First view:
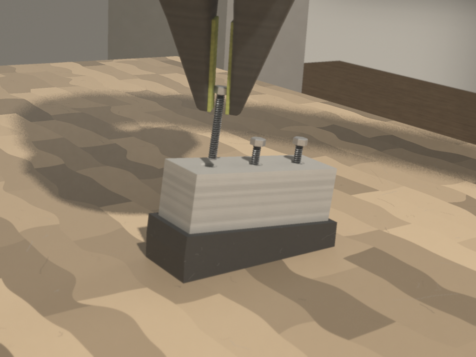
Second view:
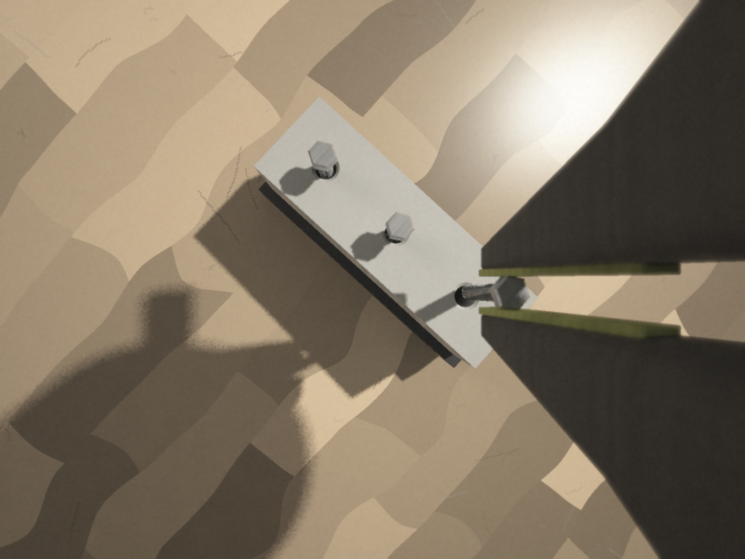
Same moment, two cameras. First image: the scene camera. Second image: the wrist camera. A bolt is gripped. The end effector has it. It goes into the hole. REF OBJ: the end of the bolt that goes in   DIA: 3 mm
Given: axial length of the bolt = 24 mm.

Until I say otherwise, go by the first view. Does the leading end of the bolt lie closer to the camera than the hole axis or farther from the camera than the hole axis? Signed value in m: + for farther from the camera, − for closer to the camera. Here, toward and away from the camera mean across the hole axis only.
-0.0002

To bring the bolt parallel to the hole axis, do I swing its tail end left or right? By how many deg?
0.0°
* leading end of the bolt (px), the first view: (212, 159)
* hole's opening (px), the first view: (208, 165)
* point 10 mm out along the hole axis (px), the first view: (212, 135)
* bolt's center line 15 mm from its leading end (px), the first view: (218, 114)
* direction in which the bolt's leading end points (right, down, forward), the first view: [-0.14, 0.96, 0.25]
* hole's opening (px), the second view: (465, 296)
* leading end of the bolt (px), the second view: (468, 292)
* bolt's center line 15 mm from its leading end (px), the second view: (492, 292)
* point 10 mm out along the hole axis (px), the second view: (480, 297)
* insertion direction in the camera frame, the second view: [-0.04, 0.03, 1.00]
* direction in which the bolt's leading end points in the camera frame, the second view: [-0.04, 0.03, 1.00]
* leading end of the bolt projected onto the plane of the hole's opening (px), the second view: (465, 292)
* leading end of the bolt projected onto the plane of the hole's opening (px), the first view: (211, 165)
